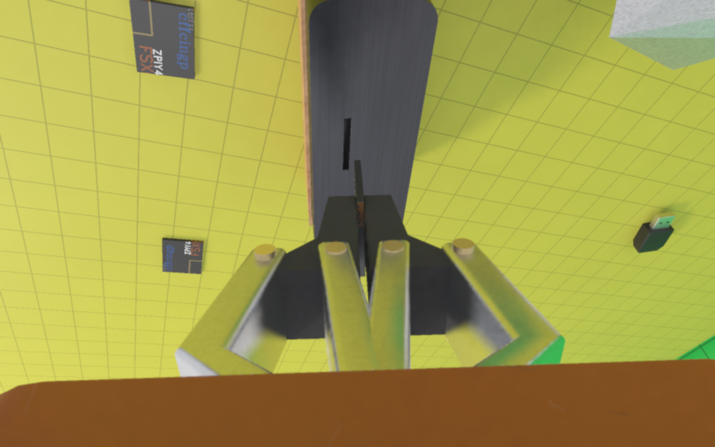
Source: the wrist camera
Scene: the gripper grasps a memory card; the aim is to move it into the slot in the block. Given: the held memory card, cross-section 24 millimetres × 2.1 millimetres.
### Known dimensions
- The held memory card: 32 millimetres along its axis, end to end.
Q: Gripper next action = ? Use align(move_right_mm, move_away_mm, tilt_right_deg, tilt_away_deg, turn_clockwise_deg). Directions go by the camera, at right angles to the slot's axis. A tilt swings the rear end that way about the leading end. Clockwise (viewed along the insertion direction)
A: align(-0.7, 1.9, 3, 20, 2)
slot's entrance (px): (347, 145)
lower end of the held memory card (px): (357, 193)
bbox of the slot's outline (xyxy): [343, 118, 351, 170]
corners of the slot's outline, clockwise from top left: (344, 118), (351, 118), (349, 170), (343, 170)
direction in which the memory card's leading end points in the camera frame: [-0.03, -0.47, 0.88]
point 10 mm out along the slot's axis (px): (350, 162)
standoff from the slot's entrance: 29 mm
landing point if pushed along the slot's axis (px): (348, 141)
